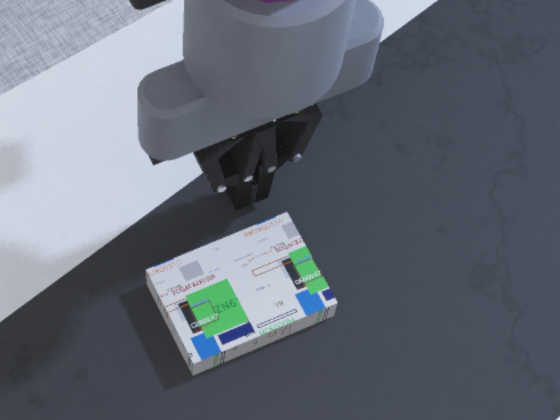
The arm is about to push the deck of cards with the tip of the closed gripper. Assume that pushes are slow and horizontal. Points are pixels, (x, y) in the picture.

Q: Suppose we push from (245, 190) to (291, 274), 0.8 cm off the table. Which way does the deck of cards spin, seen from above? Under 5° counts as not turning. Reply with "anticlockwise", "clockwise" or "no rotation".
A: clockwise

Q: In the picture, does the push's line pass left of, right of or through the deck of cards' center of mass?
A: Right of it

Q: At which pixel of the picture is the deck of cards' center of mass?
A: (240, 292)
